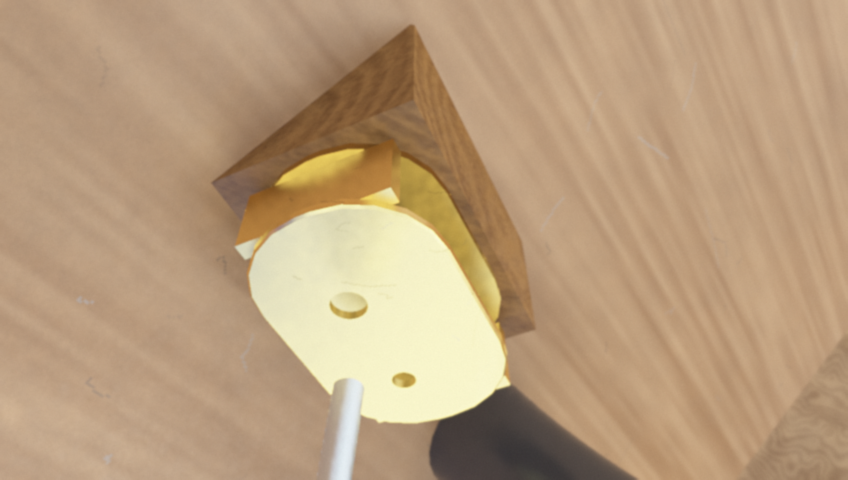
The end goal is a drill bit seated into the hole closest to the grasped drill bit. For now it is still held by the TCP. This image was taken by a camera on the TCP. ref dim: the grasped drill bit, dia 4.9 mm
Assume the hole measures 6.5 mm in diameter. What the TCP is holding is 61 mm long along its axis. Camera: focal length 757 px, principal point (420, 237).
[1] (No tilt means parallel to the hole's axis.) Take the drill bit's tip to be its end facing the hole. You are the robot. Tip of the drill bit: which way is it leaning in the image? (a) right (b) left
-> a
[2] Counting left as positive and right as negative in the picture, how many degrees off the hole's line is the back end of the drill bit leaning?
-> 3°
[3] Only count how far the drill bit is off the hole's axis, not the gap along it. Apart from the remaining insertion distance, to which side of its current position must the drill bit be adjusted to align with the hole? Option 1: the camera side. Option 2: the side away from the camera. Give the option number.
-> 1
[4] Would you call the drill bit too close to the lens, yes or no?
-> No
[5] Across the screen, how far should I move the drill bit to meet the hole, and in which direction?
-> 1 mm to the left
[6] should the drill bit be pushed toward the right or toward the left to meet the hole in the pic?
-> toward the left
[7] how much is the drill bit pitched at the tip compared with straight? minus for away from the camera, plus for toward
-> +3°
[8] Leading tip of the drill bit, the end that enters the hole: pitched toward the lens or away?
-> Toward the lens
